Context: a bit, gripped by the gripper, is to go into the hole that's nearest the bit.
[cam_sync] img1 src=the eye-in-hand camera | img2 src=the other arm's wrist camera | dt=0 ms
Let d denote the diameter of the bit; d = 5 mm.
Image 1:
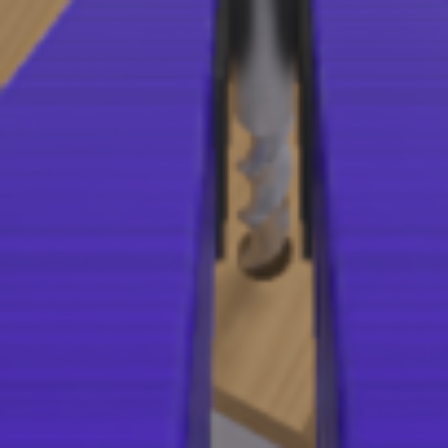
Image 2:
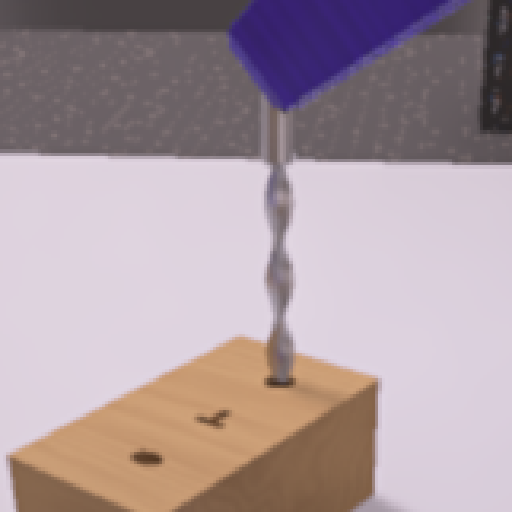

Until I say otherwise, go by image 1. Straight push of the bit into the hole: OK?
Not yet. Swing the bit's top 11.6 deg left, pivoting on its leading end. Then slide it straight in.
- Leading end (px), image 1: [263, 252]
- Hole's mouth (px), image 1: [264, 252]
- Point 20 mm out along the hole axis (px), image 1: [218, 186]
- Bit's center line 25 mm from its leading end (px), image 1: [263, 156]
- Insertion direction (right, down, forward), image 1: [0.20, 0.45, 0.87]
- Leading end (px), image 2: [280, 378]
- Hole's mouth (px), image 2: [279, 381]
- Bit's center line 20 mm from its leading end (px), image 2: [279, 262]
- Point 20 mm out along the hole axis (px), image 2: [278, 272]
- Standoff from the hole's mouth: 1 mm
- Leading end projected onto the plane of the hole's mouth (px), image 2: [280, 381]
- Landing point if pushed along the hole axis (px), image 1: [264, 254]

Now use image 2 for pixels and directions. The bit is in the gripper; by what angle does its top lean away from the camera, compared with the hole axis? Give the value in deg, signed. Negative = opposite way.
11.7
